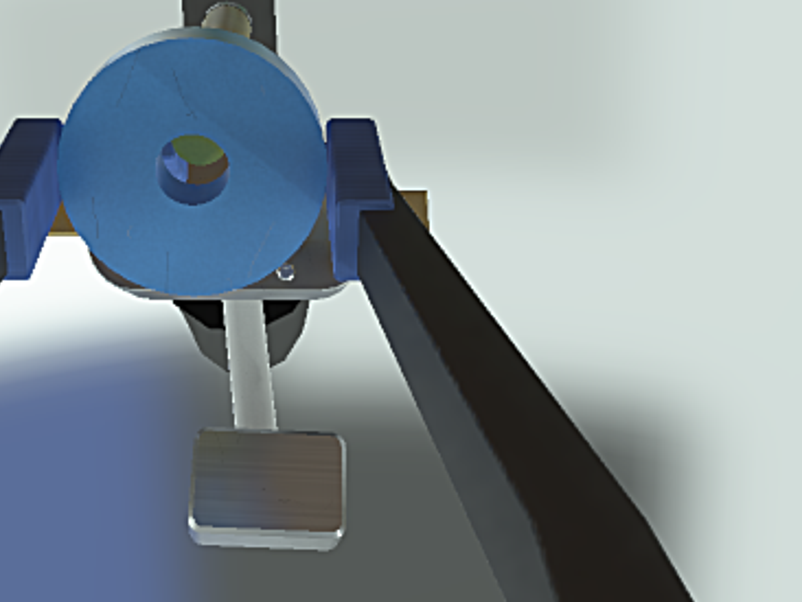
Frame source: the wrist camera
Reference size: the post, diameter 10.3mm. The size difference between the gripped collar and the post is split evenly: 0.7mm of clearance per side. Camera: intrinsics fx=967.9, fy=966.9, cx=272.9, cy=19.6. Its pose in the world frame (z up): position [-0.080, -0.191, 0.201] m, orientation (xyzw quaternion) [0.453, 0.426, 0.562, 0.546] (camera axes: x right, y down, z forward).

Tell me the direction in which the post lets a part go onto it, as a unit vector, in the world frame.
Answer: [1.00, -0.01, 0.05]
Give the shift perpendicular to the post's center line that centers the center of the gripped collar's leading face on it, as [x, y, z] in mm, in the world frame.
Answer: [0.0, 0.0, 0.0]
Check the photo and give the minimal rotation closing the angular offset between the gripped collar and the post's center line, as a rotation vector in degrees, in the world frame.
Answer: [0, 0, 0]
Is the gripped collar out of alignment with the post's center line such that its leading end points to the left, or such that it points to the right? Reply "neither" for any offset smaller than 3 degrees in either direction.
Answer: neither
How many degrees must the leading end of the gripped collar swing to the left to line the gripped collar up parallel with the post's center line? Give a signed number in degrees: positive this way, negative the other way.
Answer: 0
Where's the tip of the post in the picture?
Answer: (200,137)
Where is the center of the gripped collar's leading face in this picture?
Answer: (196,151)
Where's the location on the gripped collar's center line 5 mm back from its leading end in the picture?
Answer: (194,160)
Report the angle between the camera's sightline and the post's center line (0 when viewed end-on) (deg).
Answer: 18
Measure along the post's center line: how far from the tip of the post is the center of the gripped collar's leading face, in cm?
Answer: 0.79 cm
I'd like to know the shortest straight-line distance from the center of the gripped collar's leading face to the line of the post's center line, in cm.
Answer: 0.00
